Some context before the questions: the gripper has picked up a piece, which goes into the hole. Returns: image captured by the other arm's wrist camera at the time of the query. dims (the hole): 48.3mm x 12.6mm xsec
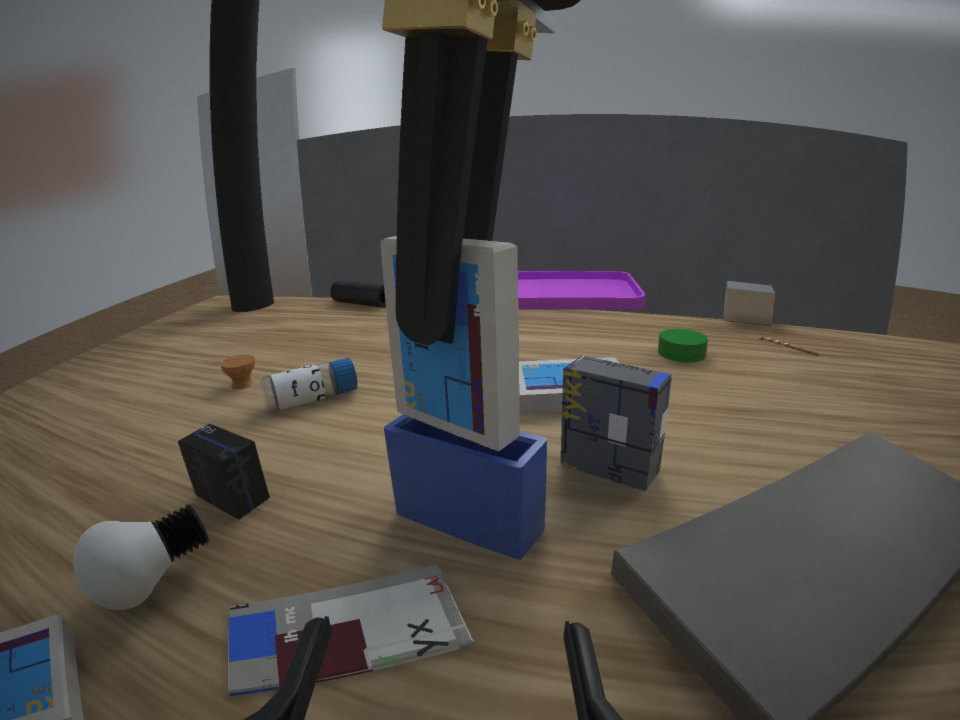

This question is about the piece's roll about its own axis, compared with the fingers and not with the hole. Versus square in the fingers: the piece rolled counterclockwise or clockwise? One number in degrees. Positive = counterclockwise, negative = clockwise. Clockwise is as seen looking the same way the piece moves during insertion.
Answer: -15
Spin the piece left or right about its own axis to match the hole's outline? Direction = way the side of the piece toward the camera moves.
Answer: Right
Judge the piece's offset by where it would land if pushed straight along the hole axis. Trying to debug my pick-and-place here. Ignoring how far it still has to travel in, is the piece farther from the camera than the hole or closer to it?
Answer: Farther
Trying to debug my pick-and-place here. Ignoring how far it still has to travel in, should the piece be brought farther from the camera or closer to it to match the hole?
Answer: Closer
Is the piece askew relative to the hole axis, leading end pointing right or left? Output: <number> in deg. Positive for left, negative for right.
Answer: 0
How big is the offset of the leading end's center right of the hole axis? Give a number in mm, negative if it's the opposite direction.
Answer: -2.4
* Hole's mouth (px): (462, 433)
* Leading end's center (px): (455, 426)
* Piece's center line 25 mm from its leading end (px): (450, 360)
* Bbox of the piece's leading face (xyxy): [401, 404, 514, 451]
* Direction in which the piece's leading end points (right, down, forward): [0.04, 0.93, 0.38]
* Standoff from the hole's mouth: 2.2 mm
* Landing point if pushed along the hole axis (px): (455, 431)
